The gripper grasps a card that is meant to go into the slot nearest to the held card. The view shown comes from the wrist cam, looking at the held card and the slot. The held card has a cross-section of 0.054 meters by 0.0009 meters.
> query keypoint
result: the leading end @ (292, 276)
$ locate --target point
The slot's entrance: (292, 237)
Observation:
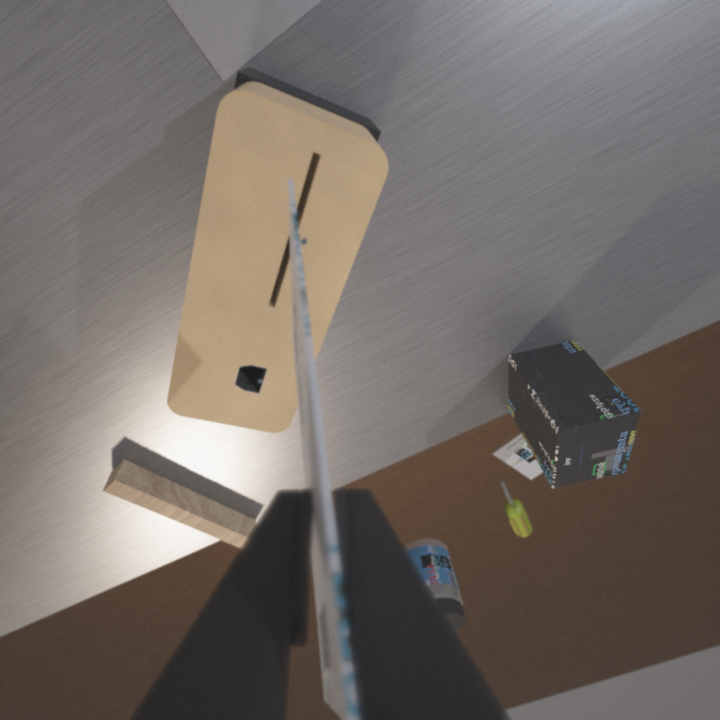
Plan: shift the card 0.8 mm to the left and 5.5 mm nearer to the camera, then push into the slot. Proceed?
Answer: Not yet. That move goes the wrong way. Swing the card's rear end 6 degrees to the left and 18 degrees nearer to the camera, pivoting on its leading end. Twist it 17 degrees clockwise, as seen from its rear end. Move the card 0.8 mm to the left and 5.5 mm further from the camera. Then push it straight in.
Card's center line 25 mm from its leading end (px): (300, 356)
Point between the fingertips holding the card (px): (324, 498)
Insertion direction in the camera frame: [-0.11, -0.58, 0.81]
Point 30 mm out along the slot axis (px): (289, 275)
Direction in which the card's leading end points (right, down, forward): [-0.16, -0.81, 0.57]

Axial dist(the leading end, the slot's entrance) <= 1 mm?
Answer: No
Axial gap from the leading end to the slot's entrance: 42.1 mm
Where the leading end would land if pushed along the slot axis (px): (295, 221)
